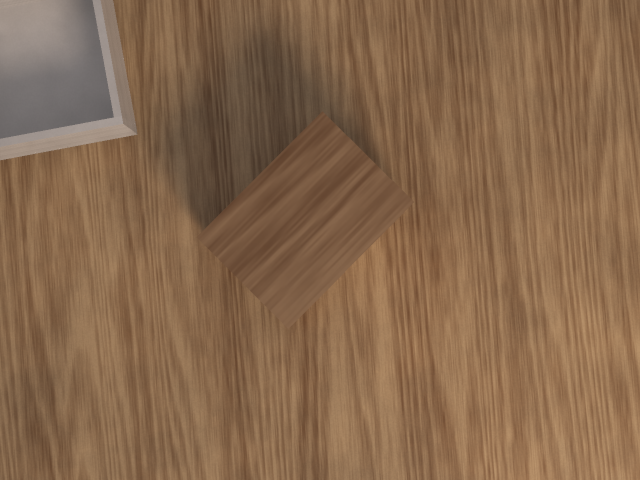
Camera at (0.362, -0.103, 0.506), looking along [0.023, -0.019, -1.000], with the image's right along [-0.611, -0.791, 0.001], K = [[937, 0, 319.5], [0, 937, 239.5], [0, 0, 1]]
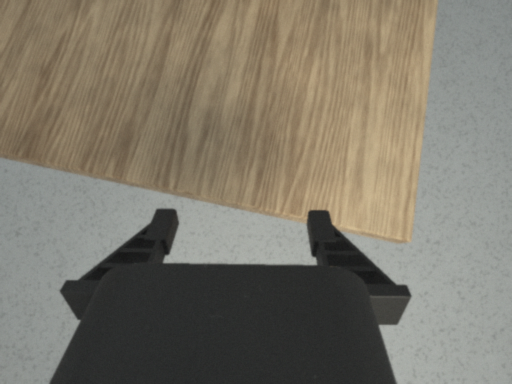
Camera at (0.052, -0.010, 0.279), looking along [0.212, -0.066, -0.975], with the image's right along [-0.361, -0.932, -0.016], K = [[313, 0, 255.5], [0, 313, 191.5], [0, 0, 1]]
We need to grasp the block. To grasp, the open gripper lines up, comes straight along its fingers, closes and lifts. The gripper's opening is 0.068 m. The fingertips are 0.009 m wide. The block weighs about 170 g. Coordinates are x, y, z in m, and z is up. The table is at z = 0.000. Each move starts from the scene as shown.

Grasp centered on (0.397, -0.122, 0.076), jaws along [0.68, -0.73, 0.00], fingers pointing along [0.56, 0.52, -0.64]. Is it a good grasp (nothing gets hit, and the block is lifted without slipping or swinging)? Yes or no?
No

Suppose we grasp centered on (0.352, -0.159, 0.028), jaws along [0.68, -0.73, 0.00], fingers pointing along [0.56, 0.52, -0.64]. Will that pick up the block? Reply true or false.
false
